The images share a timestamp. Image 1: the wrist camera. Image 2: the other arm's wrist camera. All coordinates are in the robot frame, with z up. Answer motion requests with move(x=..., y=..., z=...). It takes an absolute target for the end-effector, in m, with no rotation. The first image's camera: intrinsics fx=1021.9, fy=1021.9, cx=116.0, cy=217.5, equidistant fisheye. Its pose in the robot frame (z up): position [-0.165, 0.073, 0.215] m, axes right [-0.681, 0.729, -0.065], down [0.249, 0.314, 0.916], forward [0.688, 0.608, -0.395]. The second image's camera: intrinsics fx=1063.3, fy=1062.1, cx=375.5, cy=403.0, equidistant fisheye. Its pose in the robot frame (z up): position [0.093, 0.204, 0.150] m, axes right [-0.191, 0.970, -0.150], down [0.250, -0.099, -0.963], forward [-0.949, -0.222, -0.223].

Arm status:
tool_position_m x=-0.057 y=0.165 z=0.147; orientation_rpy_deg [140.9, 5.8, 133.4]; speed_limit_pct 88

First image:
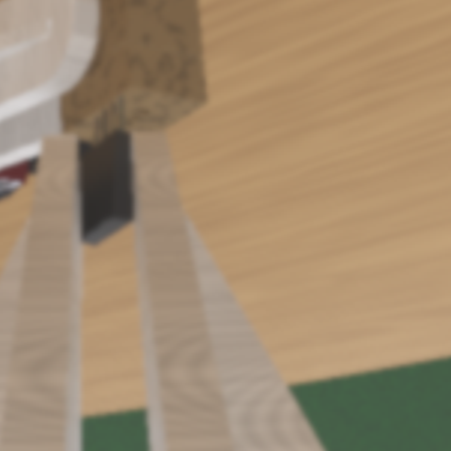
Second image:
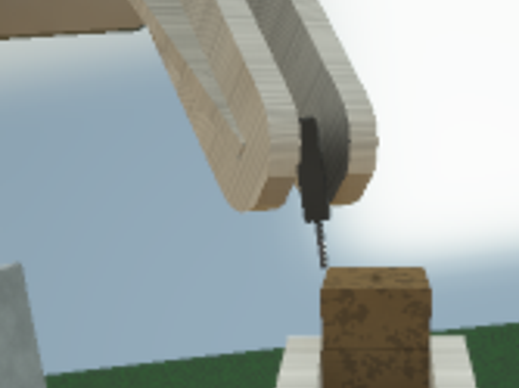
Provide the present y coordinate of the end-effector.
0.165
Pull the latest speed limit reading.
88%
